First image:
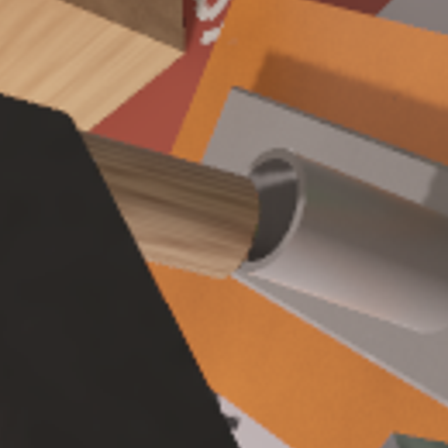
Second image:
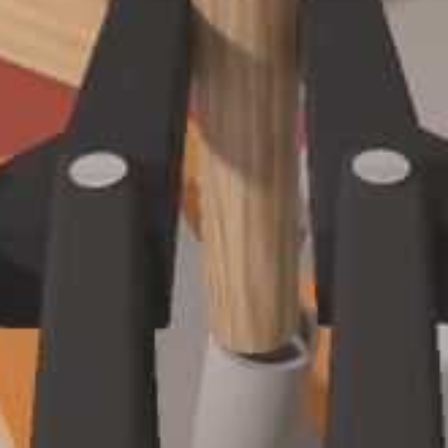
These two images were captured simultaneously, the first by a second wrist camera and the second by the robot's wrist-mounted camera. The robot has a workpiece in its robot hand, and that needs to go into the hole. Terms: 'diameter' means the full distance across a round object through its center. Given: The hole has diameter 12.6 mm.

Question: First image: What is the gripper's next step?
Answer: Swing the workpiece's rear end 5° toward the top of the picture and 9° nearer to the camera, pivoting on its tip. Move the workpiece 3.1 mm toward the top of the picture and 1.0 mm further from the camera. Then guide it straight in.
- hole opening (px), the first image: [263, 209]
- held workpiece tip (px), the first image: [236, 228]
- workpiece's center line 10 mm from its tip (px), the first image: [159, 208]
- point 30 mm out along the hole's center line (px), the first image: [48, 129]
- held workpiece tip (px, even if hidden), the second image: [253, 325]
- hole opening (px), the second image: [266, 328]
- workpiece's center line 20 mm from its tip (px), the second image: [250, 206]
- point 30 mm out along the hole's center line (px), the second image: [300, 164]
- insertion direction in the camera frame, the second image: [-0.17, 0.80, 0.58]
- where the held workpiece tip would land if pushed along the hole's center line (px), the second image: [250, 340]
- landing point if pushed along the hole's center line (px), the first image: [258, 236]

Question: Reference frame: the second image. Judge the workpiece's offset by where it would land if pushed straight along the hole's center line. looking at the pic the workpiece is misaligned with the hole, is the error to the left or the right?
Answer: to the left

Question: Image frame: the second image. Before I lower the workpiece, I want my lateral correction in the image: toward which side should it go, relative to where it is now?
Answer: The right.

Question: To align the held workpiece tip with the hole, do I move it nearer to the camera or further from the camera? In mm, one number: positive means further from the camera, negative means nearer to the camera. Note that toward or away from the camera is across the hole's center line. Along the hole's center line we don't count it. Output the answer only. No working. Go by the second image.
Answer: 2.7

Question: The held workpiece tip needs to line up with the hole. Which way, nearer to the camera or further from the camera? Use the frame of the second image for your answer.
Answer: further
